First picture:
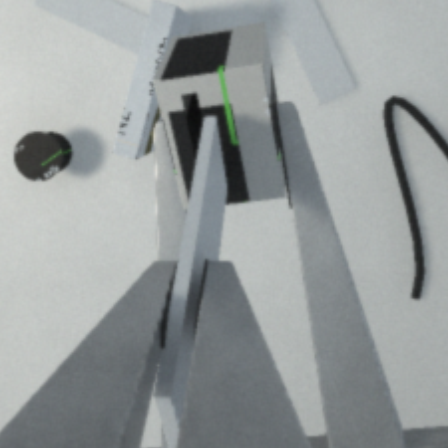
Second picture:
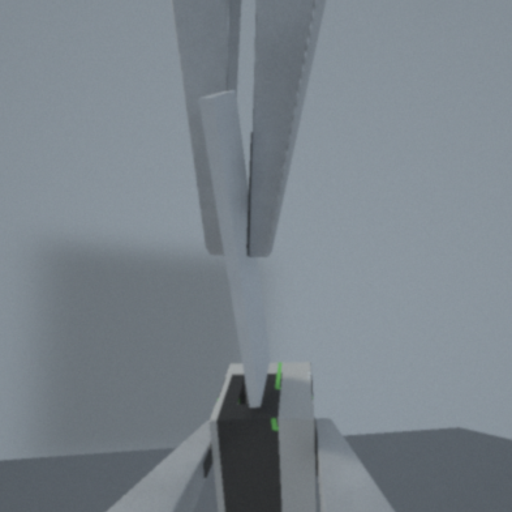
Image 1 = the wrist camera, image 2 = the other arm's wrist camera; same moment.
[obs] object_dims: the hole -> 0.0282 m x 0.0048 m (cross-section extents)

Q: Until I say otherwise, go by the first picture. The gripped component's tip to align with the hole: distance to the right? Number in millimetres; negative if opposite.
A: -6.0
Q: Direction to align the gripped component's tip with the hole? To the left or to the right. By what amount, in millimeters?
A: 6.0 mm left
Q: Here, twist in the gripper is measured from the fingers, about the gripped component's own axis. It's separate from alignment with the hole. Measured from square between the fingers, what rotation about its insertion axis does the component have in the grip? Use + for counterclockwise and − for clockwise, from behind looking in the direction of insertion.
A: 5°
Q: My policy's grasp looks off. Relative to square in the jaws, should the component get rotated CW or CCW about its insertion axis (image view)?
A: CW
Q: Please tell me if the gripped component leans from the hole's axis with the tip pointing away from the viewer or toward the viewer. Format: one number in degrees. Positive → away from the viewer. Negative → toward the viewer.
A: -11
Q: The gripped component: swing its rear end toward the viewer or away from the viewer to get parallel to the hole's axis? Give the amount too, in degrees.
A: 11° toward
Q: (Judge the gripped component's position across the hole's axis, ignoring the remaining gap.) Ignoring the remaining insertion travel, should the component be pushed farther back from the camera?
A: No.
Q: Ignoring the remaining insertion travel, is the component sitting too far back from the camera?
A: Yes.
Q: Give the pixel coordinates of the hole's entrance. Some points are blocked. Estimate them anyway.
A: (198, 137)
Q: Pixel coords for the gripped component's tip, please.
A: (216, 153)
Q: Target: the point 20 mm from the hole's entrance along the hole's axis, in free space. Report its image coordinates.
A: (191, 169)
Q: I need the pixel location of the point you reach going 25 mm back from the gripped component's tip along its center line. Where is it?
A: (207, 212)
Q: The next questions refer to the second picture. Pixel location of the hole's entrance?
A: (248, 384)
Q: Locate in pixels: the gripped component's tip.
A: (260, 382)
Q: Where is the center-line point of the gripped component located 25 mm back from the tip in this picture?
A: (251, 317)
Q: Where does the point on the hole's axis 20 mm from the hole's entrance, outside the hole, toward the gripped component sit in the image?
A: (245, 331)
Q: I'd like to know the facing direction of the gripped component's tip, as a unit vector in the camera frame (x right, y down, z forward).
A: [0.07, 0.86, 0.50]
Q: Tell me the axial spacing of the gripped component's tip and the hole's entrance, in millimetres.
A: 3.2
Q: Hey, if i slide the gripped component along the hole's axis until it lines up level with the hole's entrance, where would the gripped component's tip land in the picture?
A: (261, 390)
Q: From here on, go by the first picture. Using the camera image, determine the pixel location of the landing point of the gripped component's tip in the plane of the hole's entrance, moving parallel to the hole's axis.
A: (217, 149)
